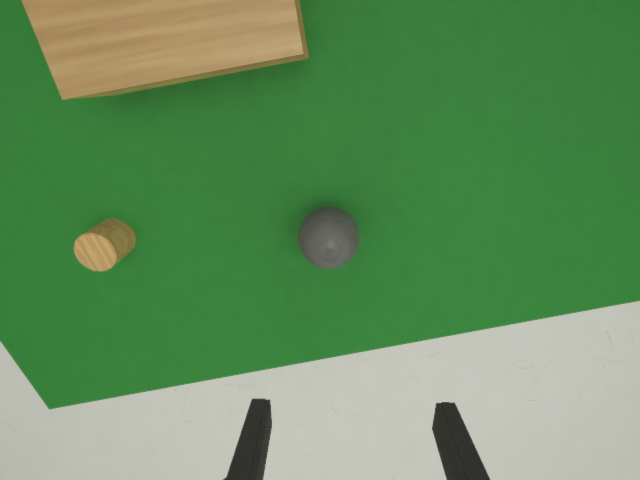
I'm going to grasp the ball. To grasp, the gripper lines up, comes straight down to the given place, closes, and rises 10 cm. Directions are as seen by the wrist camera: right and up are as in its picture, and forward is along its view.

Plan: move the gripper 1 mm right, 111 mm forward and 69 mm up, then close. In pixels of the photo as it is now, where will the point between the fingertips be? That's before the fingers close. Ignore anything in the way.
(339, 240)

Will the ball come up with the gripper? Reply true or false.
true

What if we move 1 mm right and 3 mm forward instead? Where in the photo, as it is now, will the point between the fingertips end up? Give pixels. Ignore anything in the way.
(353, 410)

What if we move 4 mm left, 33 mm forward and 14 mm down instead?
(338, 410)

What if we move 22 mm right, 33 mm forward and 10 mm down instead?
(392, 403)

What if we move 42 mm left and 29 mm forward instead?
(257, 385)

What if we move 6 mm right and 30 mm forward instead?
(358, 384)

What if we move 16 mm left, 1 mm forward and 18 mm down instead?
(310, 458)

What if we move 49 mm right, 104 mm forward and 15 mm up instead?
(412, 320)
